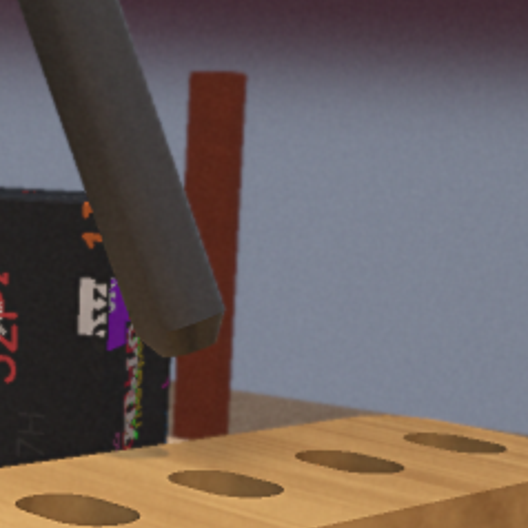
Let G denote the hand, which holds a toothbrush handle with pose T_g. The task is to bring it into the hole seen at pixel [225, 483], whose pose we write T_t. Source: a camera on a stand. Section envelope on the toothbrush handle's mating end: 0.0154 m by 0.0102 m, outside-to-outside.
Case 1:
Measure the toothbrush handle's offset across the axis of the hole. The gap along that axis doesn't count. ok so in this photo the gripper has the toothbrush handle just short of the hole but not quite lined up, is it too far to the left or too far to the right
too far to the left
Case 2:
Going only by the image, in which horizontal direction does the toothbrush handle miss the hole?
Leftward
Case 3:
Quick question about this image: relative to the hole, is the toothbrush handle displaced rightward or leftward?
It's displaced leftward.
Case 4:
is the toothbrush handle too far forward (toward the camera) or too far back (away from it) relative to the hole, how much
too far back, 9.6 mm
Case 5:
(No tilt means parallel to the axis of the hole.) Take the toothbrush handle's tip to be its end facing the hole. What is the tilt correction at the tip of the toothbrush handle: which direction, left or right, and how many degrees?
Left, 22°
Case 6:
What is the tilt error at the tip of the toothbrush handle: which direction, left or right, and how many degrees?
Right, 22°
